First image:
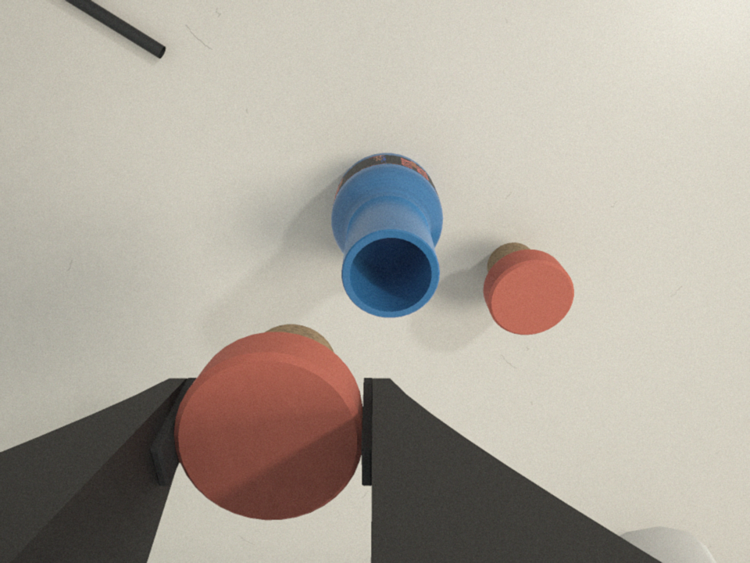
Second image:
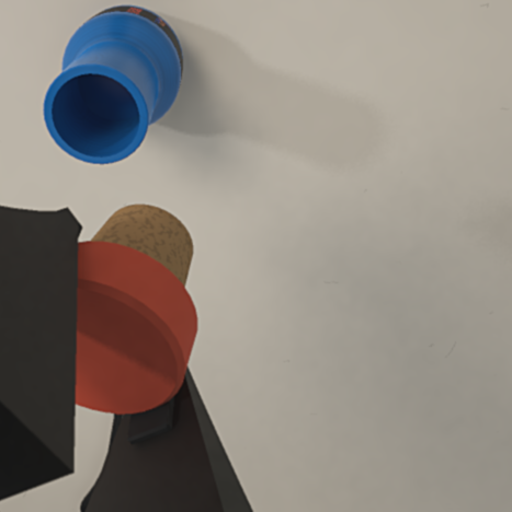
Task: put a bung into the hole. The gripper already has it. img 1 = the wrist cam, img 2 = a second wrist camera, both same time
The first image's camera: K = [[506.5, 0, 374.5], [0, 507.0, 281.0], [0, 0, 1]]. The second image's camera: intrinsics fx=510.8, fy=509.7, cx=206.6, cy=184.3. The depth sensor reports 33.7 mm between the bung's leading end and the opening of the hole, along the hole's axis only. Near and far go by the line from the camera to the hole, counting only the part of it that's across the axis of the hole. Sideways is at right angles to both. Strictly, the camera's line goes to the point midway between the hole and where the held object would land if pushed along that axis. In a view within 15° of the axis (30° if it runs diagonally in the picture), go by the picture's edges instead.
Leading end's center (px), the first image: (292,366)
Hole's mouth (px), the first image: (390,276)
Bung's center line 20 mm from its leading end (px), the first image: (278,410)
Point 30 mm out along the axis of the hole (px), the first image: (394,334)
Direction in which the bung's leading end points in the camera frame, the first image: [-0.03, -0.24, 0.97]
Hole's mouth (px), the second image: (95,116)
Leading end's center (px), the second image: (148,243)
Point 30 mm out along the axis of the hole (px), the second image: (67,163)
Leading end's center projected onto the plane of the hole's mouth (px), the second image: (161,176)
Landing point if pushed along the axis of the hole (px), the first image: (309,295)

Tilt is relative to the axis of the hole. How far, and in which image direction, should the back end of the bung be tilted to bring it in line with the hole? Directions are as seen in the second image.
9° to the right

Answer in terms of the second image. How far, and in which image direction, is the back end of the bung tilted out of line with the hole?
9° to the left

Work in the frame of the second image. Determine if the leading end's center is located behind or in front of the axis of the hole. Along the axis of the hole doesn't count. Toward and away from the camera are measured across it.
Behind

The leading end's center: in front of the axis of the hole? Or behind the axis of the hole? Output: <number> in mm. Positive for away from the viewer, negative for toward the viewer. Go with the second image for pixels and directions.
10

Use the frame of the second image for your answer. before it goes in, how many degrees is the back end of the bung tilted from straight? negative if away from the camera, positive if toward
-8°

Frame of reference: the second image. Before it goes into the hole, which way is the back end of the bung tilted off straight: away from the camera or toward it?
The back end is tilted 8° away from the camera.

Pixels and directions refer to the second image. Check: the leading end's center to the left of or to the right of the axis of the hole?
Right

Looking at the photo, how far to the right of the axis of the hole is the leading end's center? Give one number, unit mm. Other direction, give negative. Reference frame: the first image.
-22

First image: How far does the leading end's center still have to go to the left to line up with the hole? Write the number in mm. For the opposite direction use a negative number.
-22

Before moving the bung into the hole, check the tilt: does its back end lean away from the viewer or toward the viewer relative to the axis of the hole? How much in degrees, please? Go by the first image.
12° toward

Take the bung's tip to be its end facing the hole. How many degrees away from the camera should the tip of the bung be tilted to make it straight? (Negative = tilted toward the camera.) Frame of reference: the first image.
-12°
